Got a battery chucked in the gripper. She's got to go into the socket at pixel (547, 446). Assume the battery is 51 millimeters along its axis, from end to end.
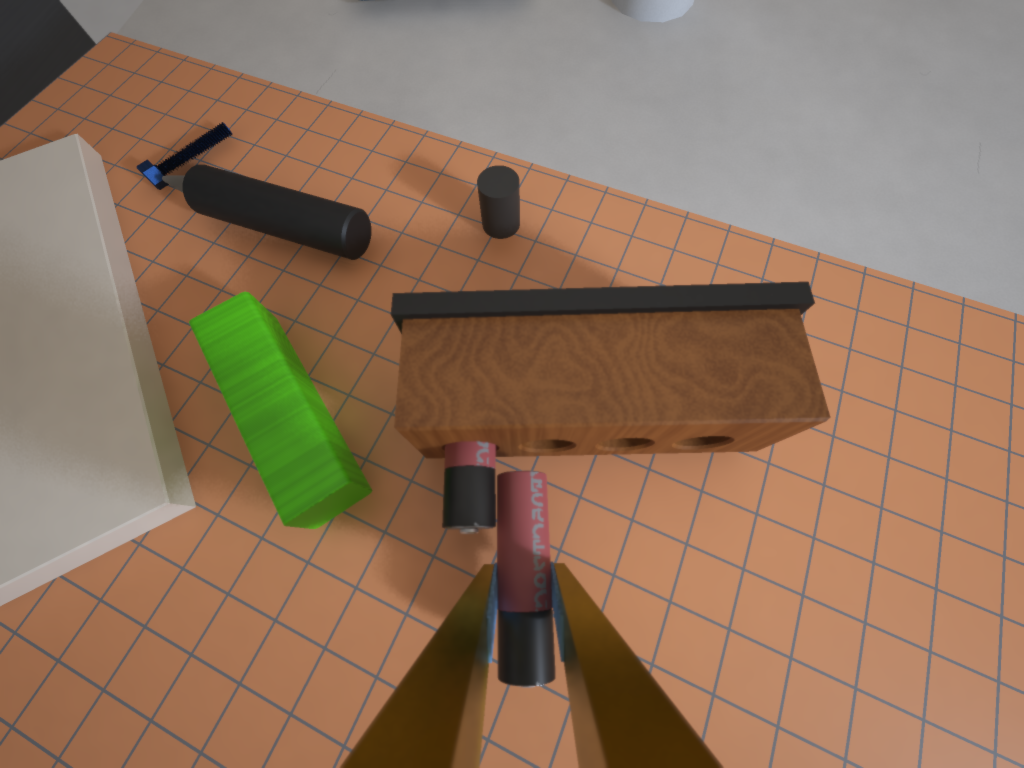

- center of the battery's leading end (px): [521, 474]
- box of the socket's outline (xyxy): [521, 440, 573, 452]
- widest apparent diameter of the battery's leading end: 50 px
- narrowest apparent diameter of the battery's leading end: 8 px
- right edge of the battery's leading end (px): [546, 473]
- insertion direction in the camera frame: [-0.02, -0.93, 0.36]
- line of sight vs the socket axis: 77°
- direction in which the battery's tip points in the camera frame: [-0.02, -0.93, 0.36]
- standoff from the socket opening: 7.0 mm
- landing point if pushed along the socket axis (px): [521, 450]
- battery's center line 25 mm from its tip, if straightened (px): [524, 568]
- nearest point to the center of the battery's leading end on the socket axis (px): [548, 471]

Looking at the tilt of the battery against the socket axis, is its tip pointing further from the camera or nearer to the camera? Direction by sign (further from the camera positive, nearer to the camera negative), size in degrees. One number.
0

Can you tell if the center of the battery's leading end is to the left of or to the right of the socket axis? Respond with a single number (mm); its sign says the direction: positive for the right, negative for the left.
-7.6

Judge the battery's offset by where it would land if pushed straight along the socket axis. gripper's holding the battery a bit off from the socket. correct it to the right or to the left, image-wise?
to the right

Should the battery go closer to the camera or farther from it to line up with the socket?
Closer

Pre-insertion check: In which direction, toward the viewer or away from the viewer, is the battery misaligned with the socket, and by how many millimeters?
Away from the viewer, 3.8 mm
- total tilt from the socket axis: 0°
